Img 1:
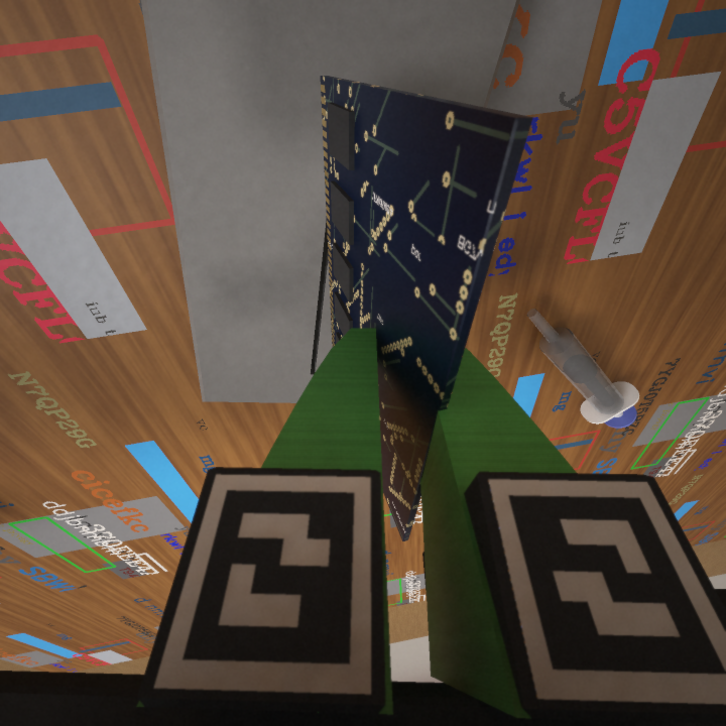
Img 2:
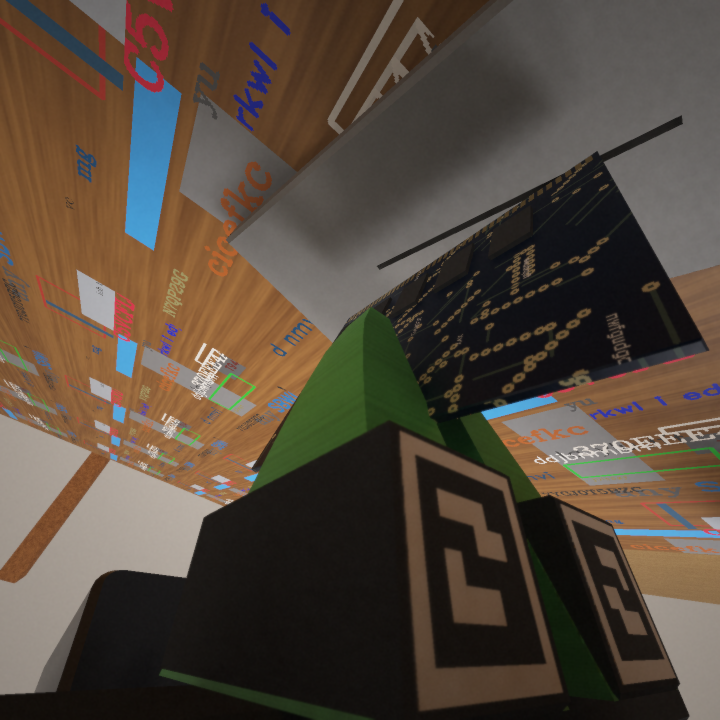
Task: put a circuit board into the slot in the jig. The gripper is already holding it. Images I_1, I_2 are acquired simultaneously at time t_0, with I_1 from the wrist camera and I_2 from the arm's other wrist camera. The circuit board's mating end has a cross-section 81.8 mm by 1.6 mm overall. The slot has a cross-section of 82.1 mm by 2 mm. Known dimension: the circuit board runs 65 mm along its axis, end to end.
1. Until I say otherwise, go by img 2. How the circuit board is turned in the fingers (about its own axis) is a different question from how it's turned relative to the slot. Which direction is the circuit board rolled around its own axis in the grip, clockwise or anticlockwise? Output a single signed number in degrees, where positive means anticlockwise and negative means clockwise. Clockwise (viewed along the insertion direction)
-1.2
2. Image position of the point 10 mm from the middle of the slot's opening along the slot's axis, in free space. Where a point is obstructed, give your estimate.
[487, 233]
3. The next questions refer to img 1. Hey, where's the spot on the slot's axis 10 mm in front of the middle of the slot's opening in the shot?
[324, 296]
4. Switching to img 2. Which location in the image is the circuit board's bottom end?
[439, 259]
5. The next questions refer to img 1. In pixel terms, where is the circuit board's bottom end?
[330, 259]
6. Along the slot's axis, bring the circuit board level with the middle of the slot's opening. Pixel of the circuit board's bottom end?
[327, 243]
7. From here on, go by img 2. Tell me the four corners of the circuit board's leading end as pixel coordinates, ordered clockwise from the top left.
[352, 315], [587, 157], [590, 163], [355, 319]
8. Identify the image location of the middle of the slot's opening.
[489, 213]
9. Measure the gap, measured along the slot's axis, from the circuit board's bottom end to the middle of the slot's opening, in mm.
13.3 mm
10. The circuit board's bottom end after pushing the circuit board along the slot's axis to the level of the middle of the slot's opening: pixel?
[445, 234]
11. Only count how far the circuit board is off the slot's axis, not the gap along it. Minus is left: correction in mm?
11.7 mm
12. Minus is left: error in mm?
-11.7 mm
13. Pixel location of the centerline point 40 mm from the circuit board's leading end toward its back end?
[404, 344]
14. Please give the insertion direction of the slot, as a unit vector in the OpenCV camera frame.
[0.27, -0.77, 0.57]
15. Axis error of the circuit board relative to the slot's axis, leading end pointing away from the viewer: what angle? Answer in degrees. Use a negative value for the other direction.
9.7
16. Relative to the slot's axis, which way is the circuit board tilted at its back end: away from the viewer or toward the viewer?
Toward
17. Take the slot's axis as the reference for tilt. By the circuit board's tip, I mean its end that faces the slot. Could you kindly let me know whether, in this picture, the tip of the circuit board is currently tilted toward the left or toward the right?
The tip is tilted toward the right.
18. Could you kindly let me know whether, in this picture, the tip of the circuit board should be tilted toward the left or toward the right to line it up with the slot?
The tip should be tilted toward the left.
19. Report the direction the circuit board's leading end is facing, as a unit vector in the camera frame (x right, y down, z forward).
[0.35, -0.65, 0.68]
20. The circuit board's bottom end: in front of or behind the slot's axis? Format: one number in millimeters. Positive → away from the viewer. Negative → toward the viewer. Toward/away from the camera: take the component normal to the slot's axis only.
7.4
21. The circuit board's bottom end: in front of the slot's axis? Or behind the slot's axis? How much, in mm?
Behind, 7.4 mm
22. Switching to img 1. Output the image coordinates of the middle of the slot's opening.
[322, 283]
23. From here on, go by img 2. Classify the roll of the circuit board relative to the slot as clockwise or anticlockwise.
Anticlockwise
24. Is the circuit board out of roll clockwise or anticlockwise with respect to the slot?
Anticlockwise
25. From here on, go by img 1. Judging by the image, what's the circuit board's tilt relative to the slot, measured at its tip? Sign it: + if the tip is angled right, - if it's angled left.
-9.4°
